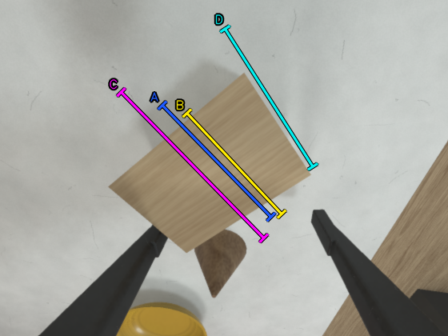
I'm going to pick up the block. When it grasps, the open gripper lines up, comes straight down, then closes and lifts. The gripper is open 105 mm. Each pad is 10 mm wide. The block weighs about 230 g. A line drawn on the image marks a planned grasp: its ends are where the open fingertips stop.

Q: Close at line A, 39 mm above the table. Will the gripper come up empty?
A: No.
